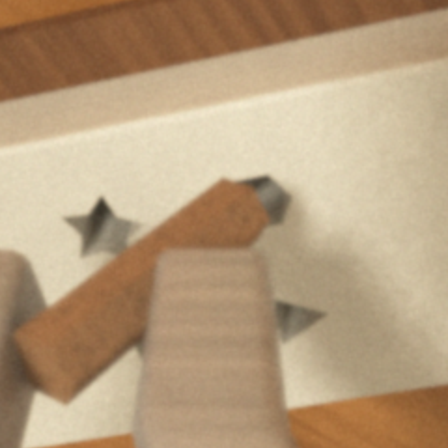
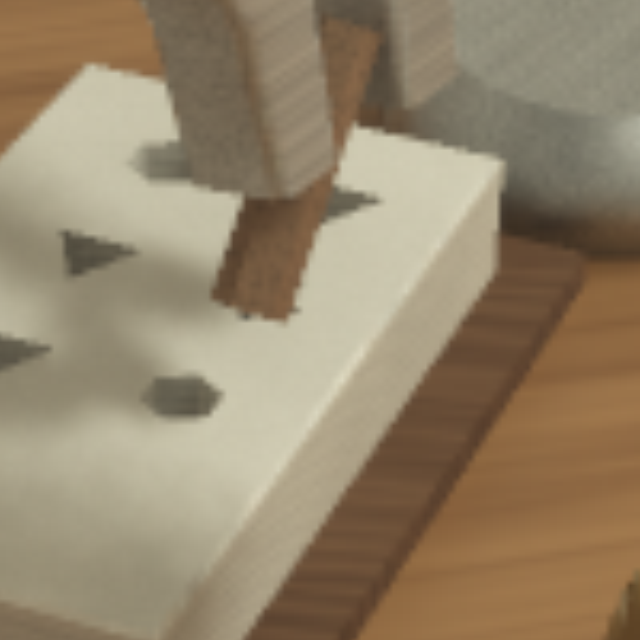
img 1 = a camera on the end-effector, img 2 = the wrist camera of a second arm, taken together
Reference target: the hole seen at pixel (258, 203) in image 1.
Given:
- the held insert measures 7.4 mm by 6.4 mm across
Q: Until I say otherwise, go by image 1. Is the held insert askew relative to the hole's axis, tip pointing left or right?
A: right

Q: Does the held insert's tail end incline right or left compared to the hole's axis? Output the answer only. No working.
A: left

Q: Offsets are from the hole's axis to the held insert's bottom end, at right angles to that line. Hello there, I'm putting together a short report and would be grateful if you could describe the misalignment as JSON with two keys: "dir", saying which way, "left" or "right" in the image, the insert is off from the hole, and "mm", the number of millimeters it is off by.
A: {"dir": "left", "mm": 2.0}

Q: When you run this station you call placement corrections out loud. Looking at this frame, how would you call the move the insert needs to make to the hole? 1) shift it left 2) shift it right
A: 2

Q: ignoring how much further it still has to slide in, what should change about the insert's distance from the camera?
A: make it farther

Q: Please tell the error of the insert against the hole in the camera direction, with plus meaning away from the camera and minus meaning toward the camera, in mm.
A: -6.2 mm

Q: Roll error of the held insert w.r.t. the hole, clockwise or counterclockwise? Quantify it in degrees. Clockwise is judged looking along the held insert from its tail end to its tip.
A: clockwise, 12 degrees

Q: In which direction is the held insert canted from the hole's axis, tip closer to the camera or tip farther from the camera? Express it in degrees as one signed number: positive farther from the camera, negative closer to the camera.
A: -6

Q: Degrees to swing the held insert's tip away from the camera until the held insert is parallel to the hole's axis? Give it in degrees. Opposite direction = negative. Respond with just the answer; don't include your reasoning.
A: 6
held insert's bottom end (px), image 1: (239, 209)
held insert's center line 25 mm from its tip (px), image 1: (62, 352)
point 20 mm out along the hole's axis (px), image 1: (249, 310)
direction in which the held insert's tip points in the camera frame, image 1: [0.52, -0.55, 0.65]
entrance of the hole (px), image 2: (181, 397)
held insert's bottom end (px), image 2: (248, 310)
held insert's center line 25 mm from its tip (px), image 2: (335, 47)
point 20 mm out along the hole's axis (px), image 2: (185, 214)
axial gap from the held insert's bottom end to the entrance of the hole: 11.5 mm
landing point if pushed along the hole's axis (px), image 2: (245, 415)
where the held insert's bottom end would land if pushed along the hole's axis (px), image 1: (246, 154)
